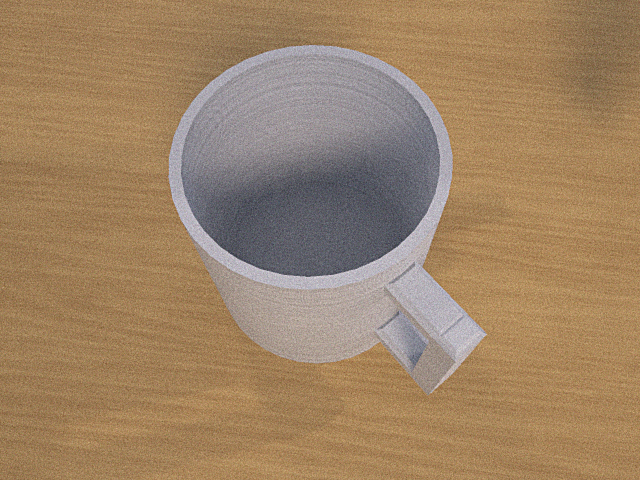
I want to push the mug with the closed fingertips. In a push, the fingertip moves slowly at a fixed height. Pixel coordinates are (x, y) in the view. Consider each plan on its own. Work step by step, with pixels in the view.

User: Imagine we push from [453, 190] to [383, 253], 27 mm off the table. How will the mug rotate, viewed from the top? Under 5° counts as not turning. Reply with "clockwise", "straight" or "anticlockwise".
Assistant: Center of mass: [325, 240]
Looking along the push, its line passes 16 mm left of the center of mass.
Pushing on the left turns it clockwise.
Answer: clockwise

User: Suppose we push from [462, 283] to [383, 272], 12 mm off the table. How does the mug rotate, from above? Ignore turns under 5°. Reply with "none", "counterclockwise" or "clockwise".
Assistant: Center of mass: [325, 240]
The line of the push goes through the center of mass.
That leaves almost no lever to turn it.
Answer: none
